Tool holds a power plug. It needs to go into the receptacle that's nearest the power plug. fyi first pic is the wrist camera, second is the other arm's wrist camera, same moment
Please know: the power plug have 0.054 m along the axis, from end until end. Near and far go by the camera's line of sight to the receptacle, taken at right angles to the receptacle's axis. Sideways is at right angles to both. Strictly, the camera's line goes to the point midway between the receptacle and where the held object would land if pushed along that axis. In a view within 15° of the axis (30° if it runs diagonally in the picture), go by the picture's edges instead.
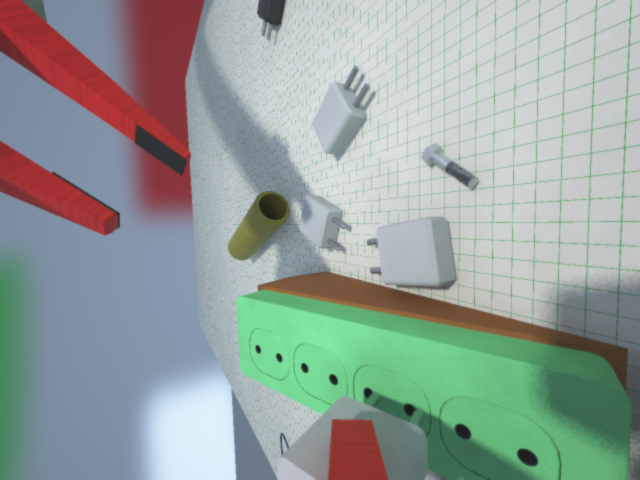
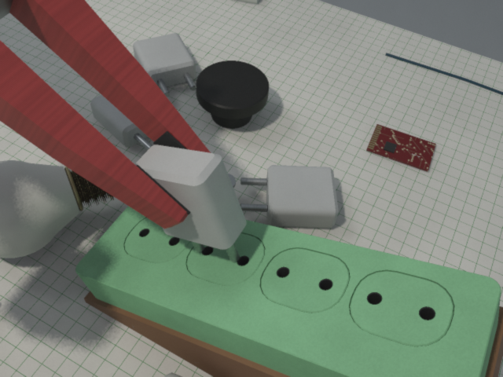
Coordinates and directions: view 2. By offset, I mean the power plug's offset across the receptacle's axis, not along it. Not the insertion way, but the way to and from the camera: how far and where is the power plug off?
2.8 mm too far from the camera
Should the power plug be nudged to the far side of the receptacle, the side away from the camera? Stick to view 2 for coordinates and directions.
No
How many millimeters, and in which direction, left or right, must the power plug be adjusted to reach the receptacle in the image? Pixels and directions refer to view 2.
2.6 mm, right
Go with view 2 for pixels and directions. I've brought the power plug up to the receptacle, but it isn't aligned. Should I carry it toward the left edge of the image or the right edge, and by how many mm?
The right edge, 2.6 mm
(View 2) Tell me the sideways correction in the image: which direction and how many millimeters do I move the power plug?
Right, 2.6 mm
